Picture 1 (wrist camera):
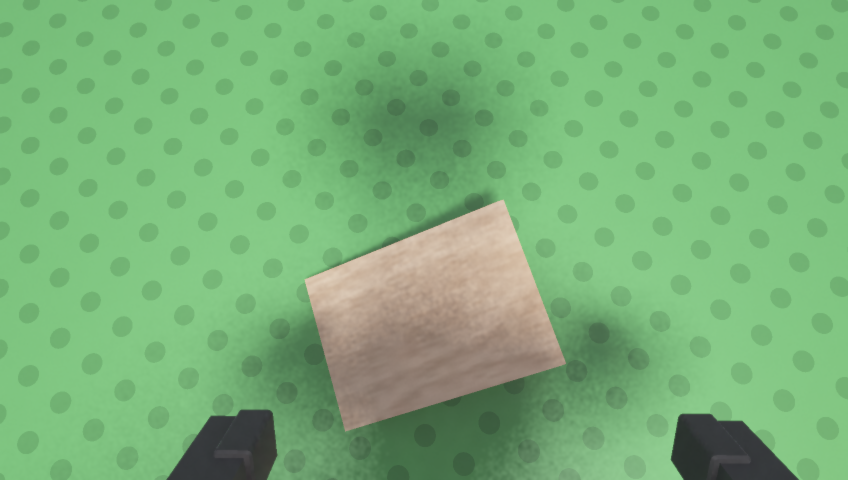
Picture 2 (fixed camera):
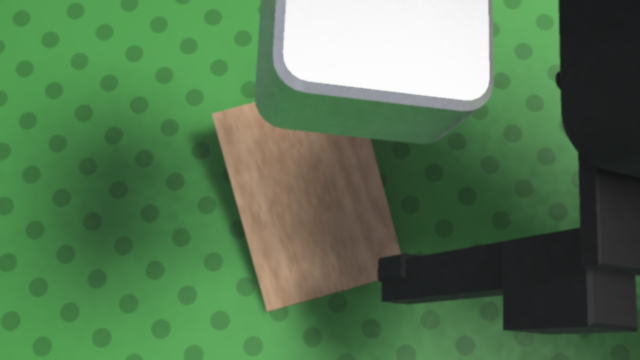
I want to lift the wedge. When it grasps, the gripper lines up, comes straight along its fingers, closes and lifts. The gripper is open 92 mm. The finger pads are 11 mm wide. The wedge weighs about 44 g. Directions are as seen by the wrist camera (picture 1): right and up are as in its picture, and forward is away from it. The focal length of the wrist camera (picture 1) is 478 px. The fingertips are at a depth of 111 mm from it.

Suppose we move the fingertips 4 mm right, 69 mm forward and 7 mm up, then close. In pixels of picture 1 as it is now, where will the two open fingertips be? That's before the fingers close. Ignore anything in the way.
(343, 341) and (588, 343)

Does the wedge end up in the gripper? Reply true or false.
false

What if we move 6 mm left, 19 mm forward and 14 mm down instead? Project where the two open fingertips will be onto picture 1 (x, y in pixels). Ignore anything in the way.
(276, 457) and (615, 460)

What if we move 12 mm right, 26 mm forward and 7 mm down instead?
(346, 419) and (668, 422)

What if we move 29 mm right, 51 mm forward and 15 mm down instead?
(407, 417) and (679, 420)

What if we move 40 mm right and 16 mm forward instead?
(445, 408) and (795, 411)

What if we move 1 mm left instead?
(271, 433) and (669, 437)

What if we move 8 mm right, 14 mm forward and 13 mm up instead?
(322, 360) and (674, 363)
